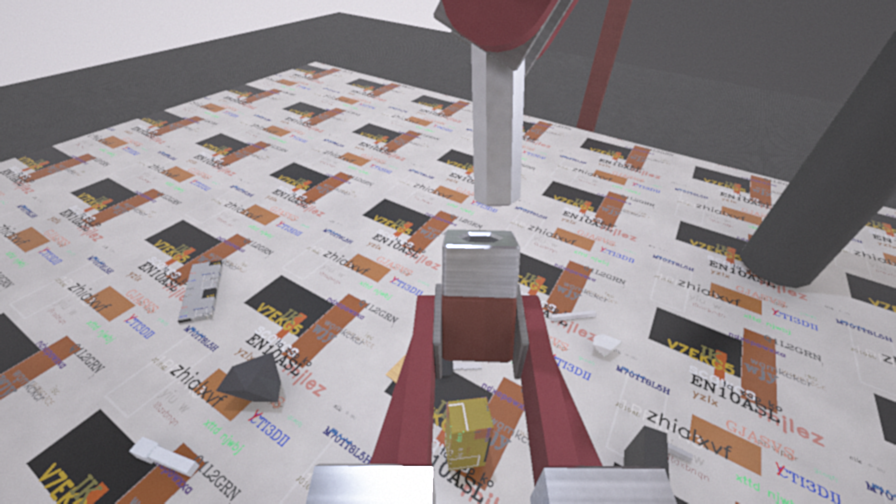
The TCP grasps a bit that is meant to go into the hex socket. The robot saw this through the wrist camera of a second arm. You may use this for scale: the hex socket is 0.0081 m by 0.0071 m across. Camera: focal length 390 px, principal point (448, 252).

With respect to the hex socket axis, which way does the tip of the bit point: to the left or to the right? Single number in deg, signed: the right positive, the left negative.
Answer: 3
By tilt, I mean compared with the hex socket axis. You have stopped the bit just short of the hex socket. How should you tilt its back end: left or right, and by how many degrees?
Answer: Right, 3°
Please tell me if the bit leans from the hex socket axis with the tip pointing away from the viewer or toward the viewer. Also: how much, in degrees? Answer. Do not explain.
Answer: away, 7°
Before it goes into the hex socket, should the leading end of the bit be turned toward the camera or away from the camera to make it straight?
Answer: toward
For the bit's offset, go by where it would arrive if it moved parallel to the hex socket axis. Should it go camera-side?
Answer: No.
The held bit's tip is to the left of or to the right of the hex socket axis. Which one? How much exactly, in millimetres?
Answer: right, 2.8 mm
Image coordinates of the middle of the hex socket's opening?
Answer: (480, 237)
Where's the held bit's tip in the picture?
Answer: (497, 201)
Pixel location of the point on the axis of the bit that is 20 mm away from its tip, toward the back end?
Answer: (498, 66)
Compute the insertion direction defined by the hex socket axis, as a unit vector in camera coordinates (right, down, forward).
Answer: [-0.01, 0.96, 0.28]
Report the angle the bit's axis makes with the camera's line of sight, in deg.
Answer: 74°
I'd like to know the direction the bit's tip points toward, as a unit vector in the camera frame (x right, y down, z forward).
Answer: [0.04, 0.92, 0.40]
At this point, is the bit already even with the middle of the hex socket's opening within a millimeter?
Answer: no
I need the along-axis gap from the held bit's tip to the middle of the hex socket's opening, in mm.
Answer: 9.1 mm
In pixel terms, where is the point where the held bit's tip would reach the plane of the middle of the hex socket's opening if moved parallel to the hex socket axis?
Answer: (494, 254)
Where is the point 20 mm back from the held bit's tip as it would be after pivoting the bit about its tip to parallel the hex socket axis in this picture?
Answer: (503, 68)
